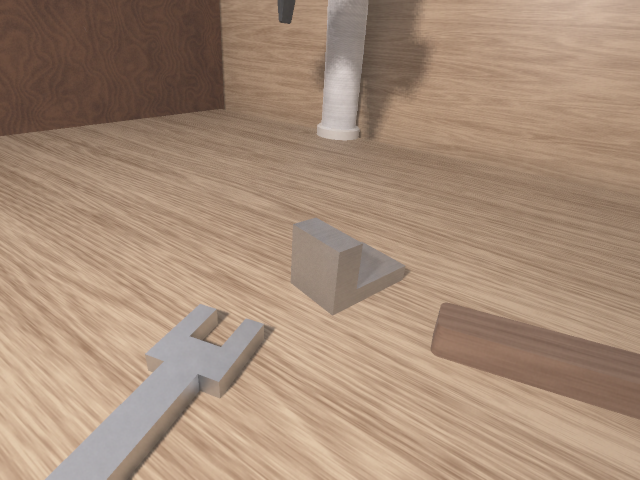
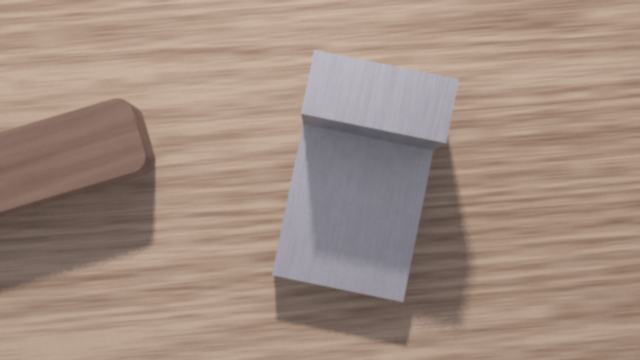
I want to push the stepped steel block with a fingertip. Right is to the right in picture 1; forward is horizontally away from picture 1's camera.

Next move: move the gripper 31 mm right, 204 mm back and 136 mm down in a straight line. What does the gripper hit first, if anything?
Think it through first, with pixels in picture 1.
Path of the gripper's tip: (284, 23) to (302, 269)
Height above the table: 187 mm to 51 mm
Nothing is in the way.
Answer: Nothing
